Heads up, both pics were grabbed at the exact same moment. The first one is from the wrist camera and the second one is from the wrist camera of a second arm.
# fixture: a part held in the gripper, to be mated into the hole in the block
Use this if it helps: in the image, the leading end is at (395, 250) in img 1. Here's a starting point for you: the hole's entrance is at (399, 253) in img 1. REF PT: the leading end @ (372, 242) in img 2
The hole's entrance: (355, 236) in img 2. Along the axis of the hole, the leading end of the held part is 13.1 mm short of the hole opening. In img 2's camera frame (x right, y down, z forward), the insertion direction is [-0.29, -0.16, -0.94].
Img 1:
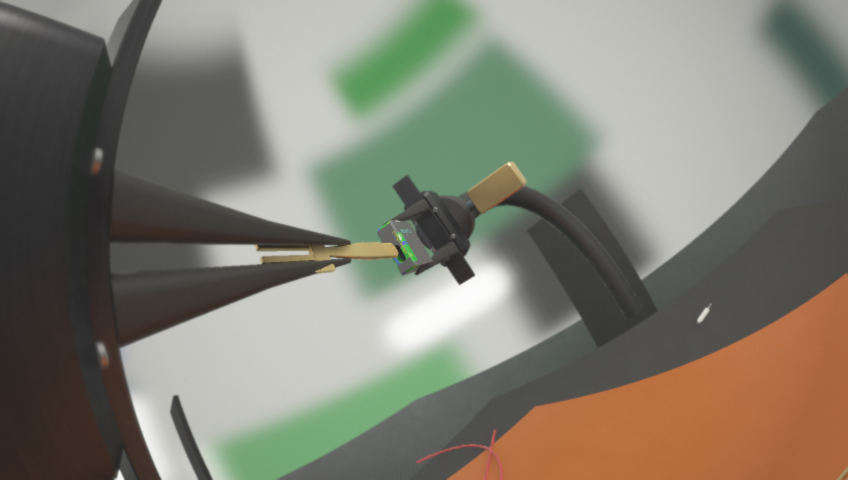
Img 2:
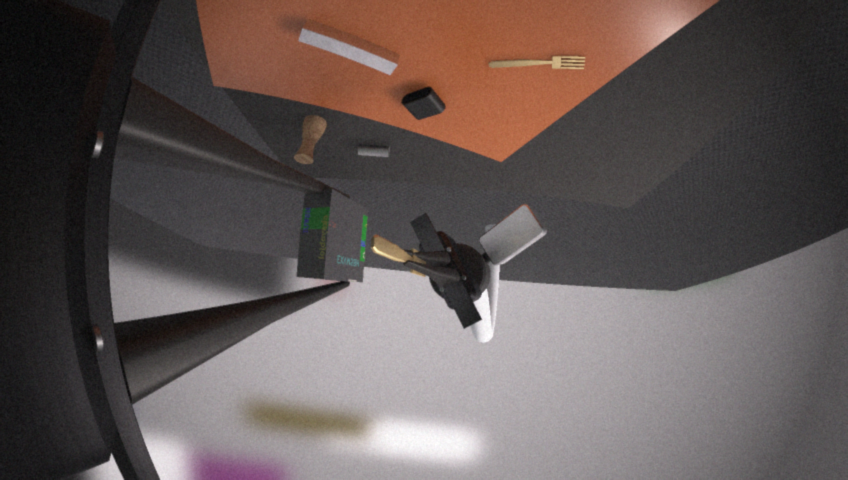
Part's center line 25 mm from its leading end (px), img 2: (389, 249)

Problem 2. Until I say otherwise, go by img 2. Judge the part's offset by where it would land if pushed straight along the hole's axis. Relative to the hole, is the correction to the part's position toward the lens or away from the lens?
Away from the lens

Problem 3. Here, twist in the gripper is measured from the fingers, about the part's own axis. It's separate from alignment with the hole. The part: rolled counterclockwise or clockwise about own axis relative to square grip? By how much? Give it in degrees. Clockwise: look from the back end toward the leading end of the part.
29° counterclockwise
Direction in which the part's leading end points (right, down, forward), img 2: [-0.29, -0.20, -0.94]
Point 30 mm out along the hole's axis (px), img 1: (379, 256)
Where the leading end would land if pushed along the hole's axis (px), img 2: (361, 238)
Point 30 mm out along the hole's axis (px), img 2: (378, 245)
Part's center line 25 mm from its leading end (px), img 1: (376, 250)
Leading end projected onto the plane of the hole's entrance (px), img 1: (403, 249)

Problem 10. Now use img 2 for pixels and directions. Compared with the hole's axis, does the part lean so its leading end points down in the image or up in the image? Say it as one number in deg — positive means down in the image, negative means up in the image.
-2

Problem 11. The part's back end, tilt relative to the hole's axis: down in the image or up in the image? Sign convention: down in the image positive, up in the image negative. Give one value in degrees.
2

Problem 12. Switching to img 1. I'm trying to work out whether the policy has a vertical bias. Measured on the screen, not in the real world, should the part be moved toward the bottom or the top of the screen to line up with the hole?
Bottom

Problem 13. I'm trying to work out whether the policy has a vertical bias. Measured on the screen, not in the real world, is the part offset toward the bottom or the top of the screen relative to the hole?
Top

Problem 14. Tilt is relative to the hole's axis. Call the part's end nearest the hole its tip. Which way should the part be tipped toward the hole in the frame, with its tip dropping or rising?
rising

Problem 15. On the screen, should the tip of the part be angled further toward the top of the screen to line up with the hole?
Yes
